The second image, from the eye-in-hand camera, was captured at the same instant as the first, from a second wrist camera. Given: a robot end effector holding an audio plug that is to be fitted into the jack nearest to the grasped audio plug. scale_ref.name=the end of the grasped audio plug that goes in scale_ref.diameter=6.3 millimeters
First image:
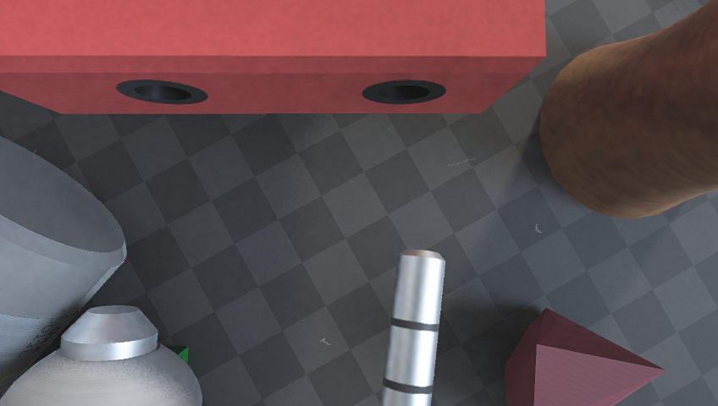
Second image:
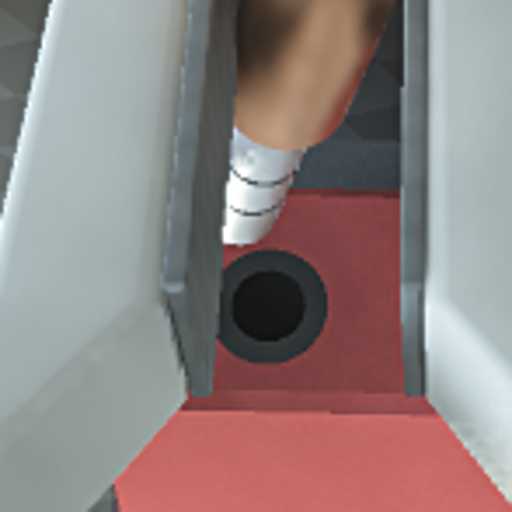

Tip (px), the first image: (422, 251)
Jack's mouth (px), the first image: (403, 92)
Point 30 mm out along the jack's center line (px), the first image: (406, 314)
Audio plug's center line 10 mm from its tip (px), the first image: (413, 327)
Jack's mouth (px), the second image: (268, 306)
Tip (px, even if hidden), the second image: (239, 211)
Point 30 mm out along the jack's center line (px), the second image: (264, 168)
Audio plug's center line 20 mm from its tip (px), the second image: (268, 132)
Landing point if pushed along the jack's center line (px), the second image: (244, 306)
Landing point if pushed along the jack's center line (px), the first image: (420, 92)
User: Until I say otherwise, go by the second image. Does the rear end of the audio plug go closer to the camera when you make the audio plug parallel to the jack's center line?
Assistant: No
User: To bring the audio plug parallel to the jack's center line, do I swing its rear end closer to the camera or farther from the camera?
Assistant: Farther
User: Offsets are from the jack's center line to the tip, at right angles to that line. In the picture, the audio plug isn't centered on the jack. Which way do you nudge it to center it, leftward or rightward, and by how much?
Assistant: Rightward, 2 mm
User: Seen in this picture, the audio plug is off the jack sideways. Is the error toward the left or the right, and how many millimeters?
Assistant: Toward the left, 2 mm
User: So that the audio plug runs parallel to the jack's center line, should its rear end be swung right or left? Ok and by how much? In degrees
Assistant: 7 degrees left
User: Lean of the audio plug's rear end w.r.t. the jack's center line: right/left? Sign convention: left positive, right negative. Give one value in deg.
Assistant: -7
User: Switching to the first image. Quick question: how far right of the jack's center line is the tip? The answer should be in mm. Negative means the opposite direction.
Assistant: 2
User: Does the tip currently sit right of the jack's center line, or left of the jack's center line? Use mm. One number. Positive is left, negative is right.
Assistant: -2
